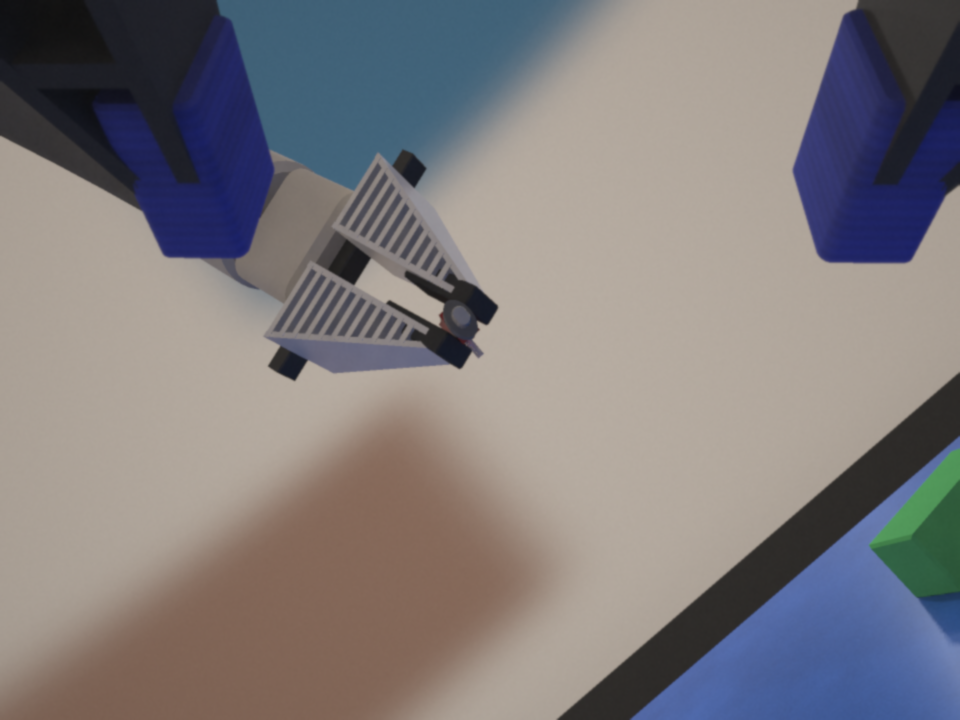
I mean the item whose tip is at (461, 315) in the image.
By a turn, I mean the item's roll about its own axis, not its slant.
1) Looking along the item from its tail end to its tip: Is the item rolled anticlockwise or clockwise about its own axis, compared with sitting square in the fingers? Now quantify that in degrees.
18 degrees anticlockwise
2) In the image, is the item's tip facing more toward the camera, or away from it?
Toward
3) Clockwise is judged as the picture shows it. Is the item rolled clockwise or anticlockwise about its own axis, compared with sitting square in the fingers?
Clockwise
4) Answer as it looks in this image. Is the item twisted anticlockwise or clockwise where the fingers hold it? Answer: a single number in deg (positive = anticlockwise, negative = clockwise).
-18
